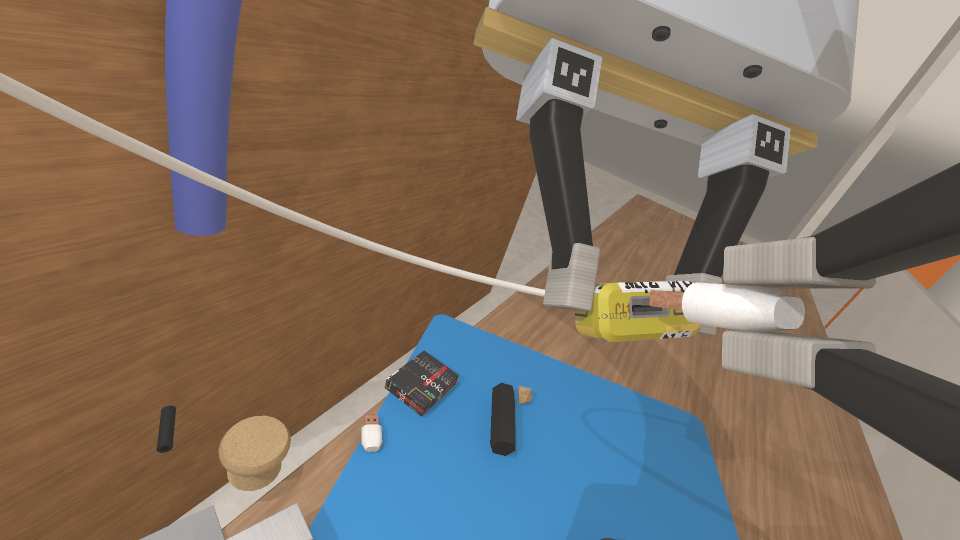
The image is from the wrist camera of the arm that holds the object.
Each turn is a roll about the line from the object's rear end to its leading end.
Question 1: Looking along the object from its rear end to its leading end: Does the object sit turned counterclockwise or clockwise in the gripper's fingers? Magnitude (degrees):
0°
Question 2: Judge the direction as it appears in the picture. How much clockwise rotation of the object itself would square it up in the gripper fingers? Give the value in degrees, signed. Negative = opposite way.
0
